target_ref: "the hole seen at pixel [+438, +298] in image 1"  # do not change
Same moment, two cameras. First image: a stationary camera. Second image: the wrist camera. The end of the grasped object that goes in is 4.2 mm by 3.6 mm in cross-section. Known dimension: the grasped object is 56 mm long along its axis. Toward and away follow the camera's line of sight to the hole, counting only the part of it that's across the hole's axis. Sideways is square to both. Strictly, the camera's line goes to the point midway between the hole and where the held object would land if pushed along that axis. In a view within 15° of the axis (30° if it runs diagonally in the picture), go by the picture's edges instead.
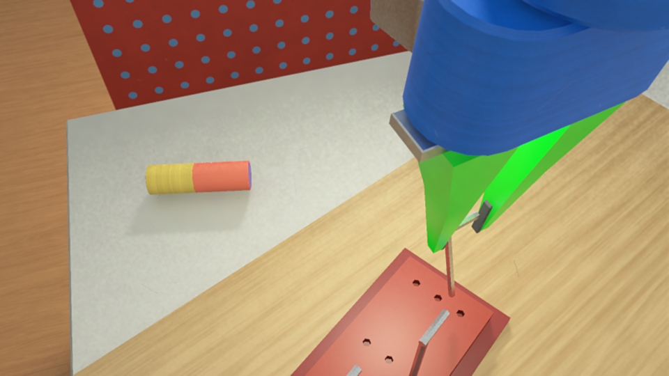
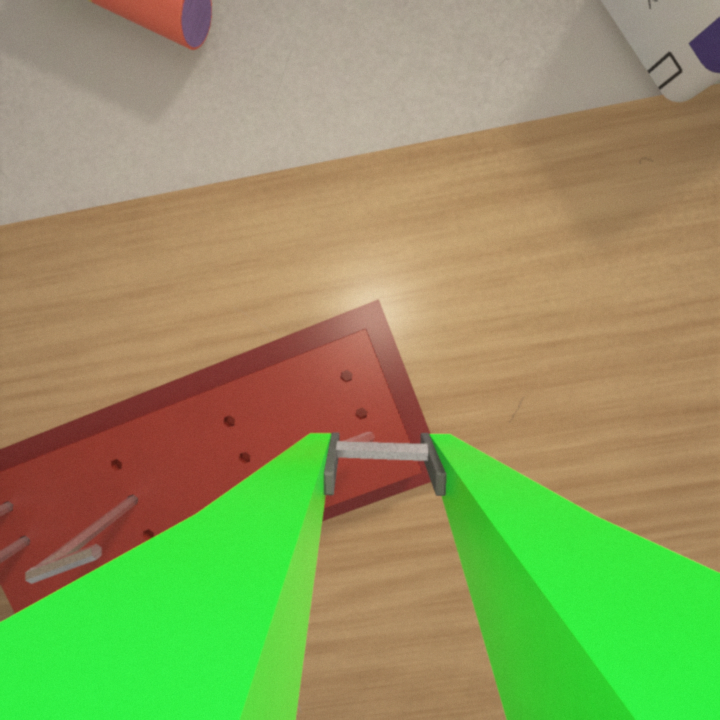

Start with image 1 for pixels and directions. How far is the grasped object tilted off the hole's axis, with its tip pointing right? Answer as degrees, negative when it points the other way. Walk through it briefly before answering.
Tip at [451, 294]
30 mm back along its center line: [449, 260]
If it were straight, that would be at [461, 267]
The difference has a component of 13.8 px left
At about 1.96 px/mm, that's 13.8 / 1.96 = 7.0 mm
Its rear end leans asin(7.0 / 30) = 13° that way, so its tip points right
Answer: 13

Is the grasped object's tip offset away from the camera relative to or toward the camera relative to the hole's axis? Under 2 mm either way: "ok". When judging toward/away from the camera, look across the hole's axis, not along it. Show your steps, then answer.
Image 1: tip at [451, 294], hole at [438, 298]
Image 2: tip at [369, 437], hole at [361, 413]
Let g be the gap along the axis, d the offset away from image 1's camera, and s the offset to the right in image 1
s ≈ 6.7 mm
In image 1 it looks 4.3 mm out along the axis: 0.49 g + 0.87 d - 0.02 s = 4.3
In image 2 it looks 7.9 mm out along the axis: 0.23 g - 0.68 d + 0.69 s = 7.9
Solving: g = 11.0 mm, d = -1.1 mm
Answer: ok

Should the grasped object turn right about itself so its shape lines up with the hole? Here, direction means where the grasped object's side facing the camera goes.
Yes

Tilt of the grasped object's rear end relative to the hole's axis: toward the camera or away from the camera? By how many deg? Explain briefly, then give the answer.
Tip at [451, 294]
30 mm back along its center line: [449, 260]
If it were straight, that would be at [461, 267]
The difference has a component of 3.2 px away from the camera
At about 1.59 px/mm, that's 3.2 / 1.59 = 2.0 mm
Its rear end leans asin(2.0 / 30) = 4° that way, so its tip points toward the camera
Answer: Away, 4 degrees
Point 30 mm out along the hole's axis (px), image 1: [446, 272]
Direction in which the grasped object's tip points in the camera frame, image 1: [0.18, 0.73, 0.66]
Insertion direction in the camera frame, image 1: [0.00, 0.63, 0.78]
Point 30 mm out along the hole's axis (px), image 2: [358, 435]
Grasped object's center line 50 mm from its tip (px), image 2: [348, 448]
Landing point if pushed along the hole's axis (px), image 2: [369, 429]
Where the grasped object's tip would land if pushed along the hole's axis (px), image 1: [448, 303]

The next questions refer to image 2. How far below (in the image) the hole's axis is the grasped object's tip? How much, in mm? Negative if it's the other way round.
6.0

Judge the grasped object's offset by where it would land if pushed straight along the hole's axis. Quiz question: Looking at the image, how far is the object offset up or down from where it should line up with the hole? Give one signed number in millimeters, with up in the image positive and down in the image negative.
-6.0 mm

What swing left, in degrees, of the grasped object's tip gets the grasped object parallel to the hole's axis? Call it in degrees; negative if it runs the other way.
5

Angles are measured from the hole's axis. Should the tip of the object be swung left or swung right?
It should be swung left.
